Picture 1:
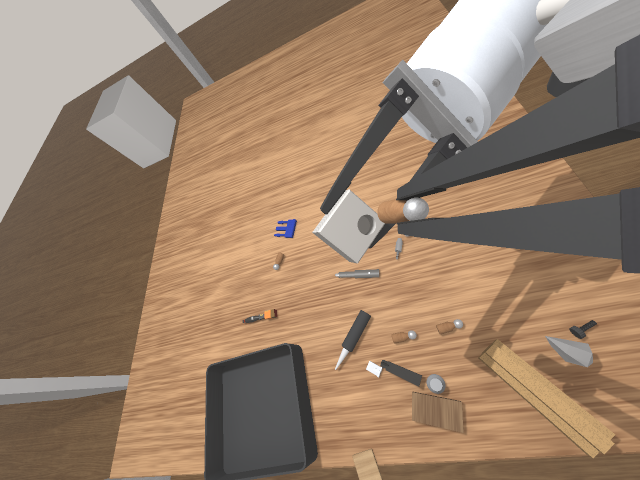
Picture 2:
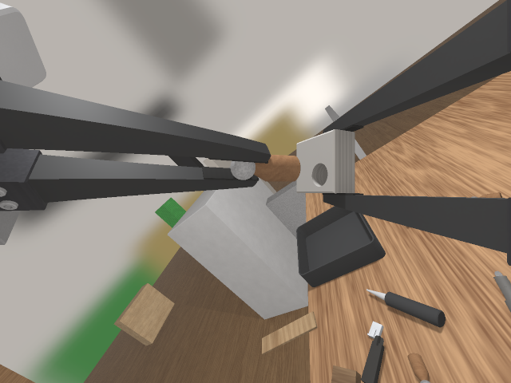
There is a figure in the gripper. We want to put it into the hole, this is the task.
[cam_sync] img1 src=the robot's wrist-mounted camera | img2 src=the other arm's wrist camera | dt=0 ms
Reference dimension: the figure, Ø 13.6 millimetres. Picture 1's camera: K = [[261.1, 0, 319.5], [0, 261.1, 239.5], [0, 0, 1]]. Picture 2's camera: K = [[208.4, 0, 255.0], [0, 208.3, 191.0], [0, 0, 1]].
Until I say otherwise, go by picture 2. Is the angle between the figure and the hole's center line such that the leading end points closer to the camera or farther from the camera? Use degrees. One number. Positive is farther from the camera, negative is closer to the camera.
-3
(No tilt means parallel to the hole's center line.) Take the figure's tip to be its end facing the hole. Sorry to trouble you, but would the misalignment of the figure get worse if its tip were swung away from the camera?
No
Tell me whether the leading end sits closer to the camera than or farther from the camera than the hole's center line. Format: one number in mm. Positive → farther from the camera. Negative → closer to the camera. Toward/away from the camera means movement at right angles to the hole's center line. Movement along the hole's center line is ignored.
-6
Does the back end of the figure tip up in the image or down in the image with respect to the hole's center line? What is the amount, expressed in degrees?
down, 1°
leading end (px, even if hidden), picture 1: (387, 212)
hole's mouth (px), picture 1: (366, 224)
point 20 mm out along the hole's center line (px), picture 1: (381, 223)
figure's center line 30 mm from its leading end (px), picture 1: (418, 209)
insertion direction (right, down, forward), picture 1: [-0.28, -0.01, 0.96]
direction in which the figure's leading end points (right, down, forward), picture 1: [-0.26, -0.06, 0.96]
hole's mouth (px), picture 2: (319, 174)
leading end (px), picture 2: (294, 168)
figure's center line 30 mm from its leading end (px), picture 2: (239, 167)
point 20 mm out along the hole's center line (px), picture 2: (290, 173)
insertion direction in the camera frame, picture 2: [0.92, 0.00, 0.39]
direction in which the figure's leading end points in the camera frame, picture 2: [0.94, -0.01, 0.34]
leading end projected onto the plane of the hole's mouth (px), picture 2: (327, 170)
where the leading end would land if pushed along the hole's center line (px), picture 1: (369, 215)
